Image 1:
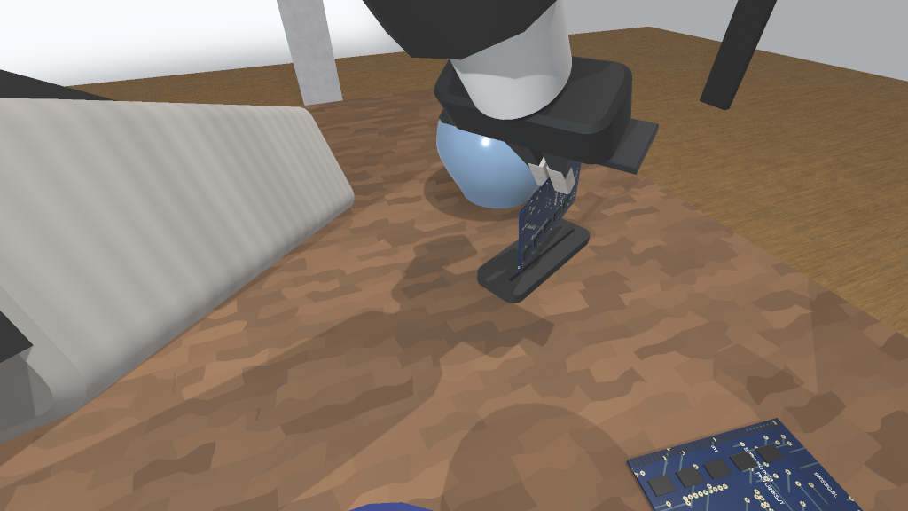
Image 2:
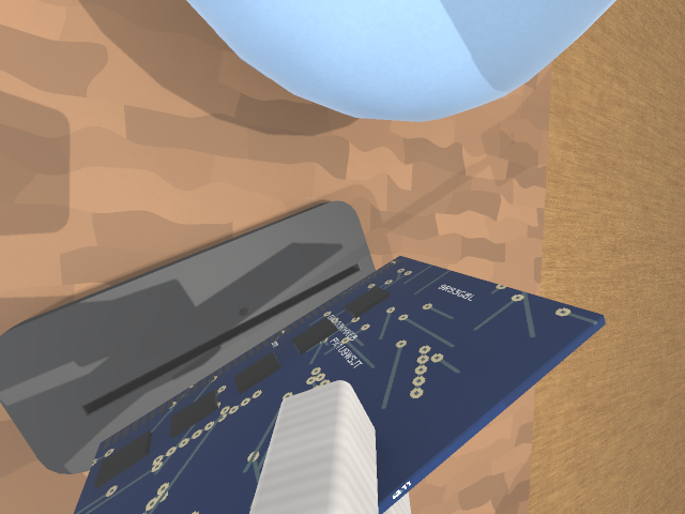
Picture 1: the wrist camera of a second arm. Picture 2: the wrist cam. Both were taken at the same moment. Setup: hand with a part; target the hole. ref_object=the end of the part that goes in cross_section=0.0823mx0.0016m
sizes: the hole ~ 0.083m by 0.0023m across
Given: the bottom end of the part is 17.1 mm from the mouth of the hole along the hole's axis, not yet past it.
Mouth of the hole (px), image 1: [544, 252]
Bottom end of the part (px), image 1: [548, 233]
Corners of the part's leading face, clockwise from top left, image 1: [572, 201], [574, 202], [521, 271], [519, 270]
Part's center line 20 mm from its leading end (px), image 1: [550, 213]
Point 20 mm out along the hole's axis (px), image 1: [548, 230]
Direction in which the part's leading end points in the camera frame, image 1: [0.12, 0.65, 0.75]
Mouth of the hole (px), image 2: [248, 325]
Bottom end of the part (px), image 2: [269, 340]
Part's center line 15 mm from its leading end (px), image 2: [283, 366]
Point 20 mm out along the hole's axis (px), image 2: [272, 342]
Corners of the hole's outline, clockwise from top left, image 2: [89, 403], [355, 265], [357, 271], [94, 411]
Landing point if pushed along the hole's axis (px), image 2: [249, 325]
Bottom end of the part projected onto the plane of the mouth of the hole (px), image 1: [545, 252]
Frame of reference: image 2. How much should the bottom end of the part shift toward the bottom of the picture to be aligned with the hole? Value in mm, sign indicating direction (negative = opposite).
-0.1
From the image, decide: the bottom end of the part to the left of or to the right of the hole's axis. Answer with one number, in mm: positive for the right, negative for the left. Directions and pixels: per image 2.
+0.3
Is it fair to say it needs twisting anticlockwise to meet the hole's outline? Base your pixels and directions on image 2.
No
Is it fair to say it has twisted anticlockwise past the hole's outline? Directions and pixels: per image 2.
Yes
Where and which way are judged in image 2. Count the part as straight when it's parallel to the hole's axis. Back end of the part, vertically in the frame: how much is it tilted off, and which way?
6°, down
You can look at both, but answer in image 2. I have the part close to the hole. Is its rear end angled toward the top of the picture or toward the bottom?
Bottom
